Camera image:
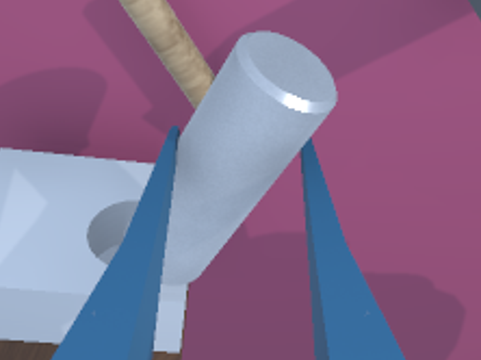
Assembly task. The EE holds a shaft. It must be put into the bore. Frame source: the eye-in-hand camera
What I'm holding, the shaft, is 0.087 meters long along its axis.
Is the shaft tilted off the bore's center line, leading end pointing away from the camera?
Yes
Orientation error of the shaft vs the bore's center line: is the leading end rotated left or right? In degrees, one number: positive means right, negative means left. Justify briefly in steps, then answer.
Leading end at (164, 248)
50 mm back along its center line: (228, 155)
If it were straight, that would be at (171, 139)
The difference has a component of 57.6 px right
At about 3.4 px/mm, that's 57.6 / 3.4 = 16.9 mm
Its rear end leans asin(16.9 / 50) = 20° that way, so its leading end points left
Final answer: -20
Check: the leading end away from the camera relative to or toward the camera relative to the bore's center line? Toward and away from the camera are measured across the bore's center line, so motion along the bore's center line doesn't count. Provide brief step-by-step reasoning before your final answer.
Leading end at (164, 248), bore at (132, 232)
Gap along the axis ≈ 4.7 mm
Pushed straight in, it lands at (163, 257)
Its miss has a component of 24.1 px toward the camera
Scale that way ≈ 2.23 px/mm
Offset = 24.1 / 2.23 = 10.8 mm
Final answer: Toward
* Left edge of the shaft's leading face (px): (127, 240)
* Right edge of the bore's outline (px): (177, 233)
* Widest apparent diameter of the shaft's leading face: 77 px
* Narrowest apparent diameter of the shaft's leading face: 60 px
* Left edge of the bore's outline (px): (87, 232)
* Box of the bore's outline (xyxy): [87, 200, 177, 269]
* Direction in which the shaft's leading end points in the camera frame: [-0.47, 0.67, 0.58]
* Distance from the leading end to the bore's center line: 15.5 mm
